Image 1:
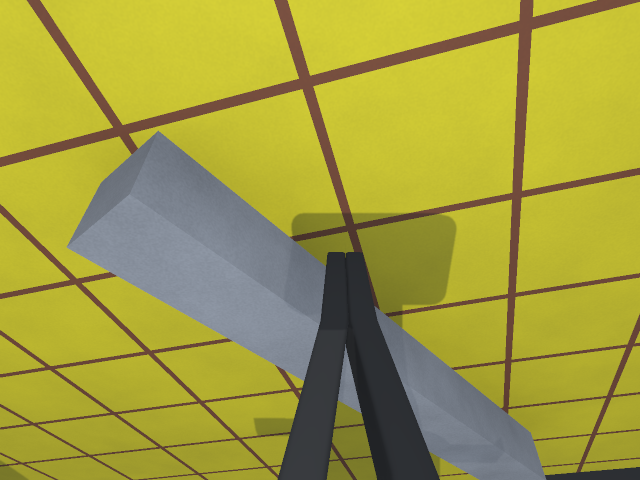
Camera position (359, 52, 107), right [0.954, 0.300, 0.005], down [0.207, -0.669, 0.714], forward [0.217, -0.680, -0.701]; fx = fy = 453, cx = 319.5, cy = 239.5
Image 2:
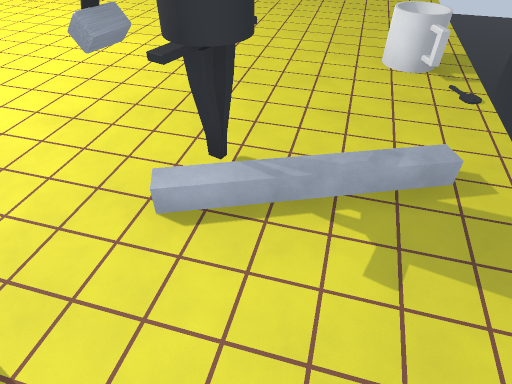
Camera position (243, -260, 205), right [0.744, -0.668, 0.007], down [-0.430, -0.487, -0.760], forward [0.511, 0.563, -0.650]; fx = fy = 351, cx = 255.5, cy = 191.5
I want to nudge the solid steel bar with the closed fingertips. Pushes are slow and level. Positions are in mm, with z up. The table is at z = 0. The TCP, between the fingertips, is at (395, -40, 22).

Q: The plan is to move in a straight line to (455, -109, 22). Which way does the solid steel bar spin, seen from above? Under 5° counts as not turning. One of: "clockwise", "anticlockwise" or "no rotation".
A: no rotation

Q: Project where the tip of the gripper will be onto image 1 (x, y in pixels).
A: (422, 400)
